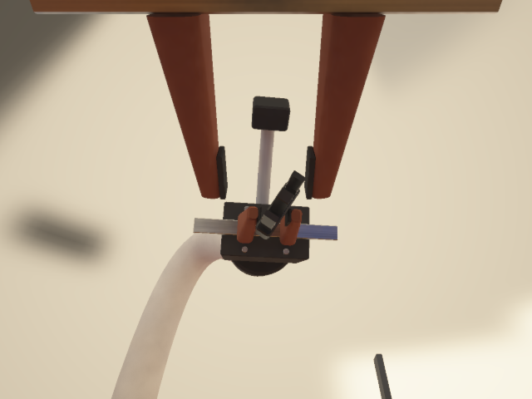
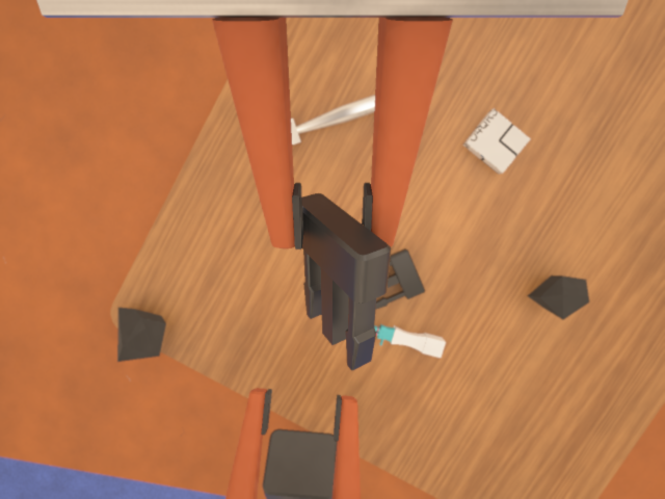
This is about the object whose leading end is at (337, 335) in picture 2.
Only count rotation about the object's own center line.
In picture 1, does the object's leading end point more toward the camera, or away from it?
toward

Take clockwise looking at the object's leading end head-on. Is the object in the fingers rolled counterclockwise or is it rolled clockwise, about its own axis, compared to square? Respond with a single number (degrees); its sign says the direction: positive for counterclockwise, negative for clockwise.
-31

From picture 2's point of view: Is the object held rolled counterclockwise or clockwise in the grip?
counterclockwise

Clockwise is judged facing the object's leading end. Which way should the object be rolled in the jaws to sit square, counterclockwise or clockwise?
counterclockwise

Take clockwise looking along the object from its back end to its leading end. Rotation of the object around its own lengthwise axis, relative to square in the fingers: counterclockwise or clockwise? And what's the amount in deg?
31° counterclockwise
